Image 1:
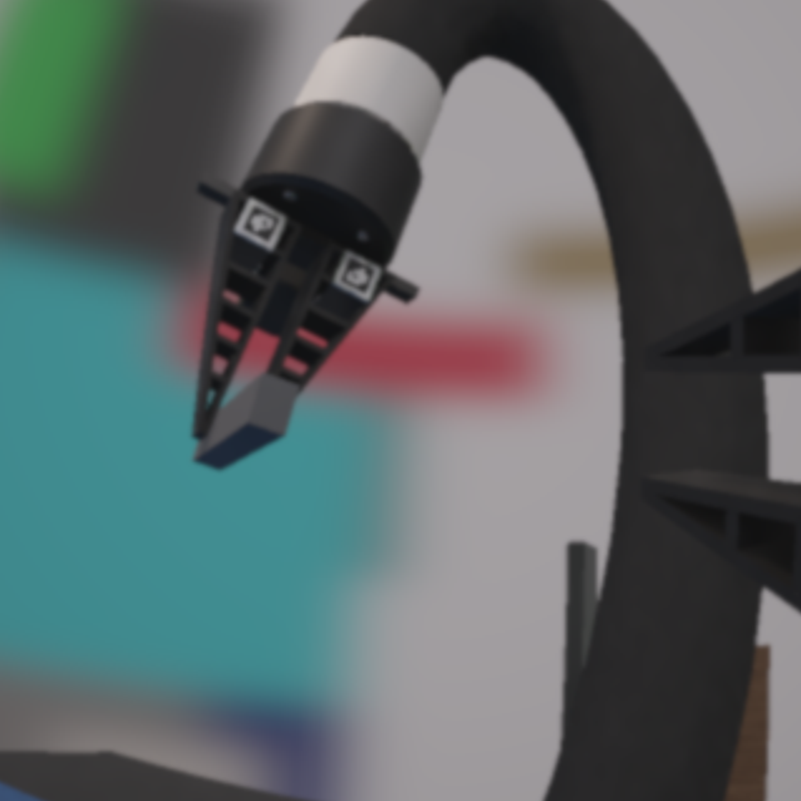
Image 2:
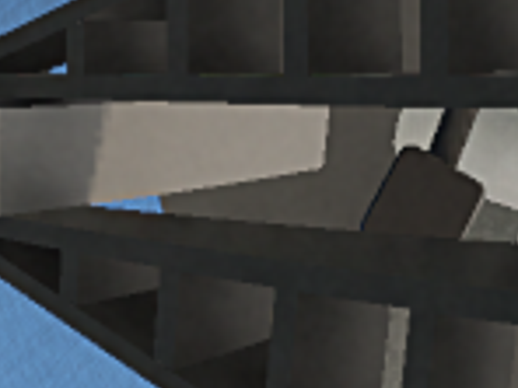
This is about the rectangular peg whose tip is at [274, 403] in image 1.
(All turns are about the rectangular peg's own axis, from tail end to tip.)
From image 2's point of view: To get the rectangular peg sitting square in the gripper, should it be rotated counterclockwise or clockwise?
Counterclockwise
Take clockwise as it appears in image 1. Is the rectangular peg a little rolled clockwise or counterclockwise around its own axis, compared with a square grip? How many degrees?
Counterclockwise, 6.0 deg
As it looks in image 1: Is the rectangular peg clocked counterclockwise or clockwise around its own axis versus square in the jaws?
Counterclockwise
